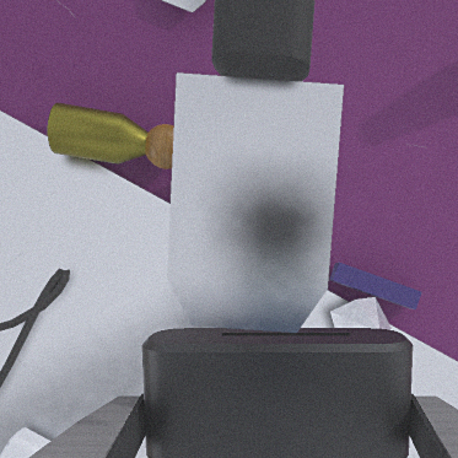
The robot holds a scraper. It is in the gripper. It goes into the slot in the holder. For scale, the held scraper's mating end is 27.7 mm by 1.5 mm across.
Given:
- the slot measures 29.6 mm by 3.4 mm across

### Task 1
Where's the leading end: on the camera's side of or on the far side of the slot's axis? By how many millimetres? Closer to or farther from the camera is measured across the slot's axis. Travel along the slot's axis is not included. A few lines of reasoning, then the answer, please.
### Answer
Leading end at [244, 329], slot at [286, 334]
Gap along the axis ≈ 7.4 mm
Pushed straight in, it lands at [245, 369]
Its miss has a component of 34.7 px towards the camera
Scale that way ≈ 1.22 px/mm
Offset = 34.7 / 1.22 = 28.4 mm
Answer: 28.4 mm to the camera's side
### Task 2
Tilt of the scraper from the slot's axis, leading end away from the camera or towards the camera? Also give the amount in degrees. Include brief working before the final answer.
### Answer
Leading end at [244, 329]
50 mm back along its center line: [263, 30]
If it were straight, that would be at [241, 25]
The difference has a component of 3.9 px away from the camera
At about 2.19 px/mm, that's 3.9 / 2.19 = 1.8 mm
Its back end leans asin(1.8 / 50) = 2° that way, so its leading end points towards the camera
Answer: 2° towards
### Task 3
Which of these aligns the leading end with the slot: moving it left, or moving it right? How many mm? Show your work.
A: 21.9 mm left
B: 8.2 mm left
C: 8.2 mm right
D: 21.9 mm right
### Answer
Leading end at [244, 329], slot at [286, 334]
Gap along the axis ≈ 7.4 mm
Pushed straight in, it lands at [245, 369]
Its miss has a component of 40.3 px left
Scale that way ≈ 4.9 px/mm
Offset = 40.3 / 4.9 = 8.2 mm
Answer: C
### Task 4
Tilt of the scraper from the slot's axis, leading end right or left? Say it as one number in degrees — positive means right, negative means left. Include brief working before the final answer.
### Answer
Leading end at [244, 329]
50 mm back along its center line: [263, 30]
If it were straight, that would be at [241, 25]
The difference has a component of 21.2 px right
At about 6.13 px/mm, that's 21.2 / 6.13 = 3.5 mm
Its back end leans asin(3.5 / 50) = 4° that way, so its leading end points left
Answer: -4
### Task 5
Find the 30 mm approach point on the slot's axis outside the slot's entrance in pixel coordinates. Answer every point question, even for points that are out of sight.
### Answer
[286, 202]
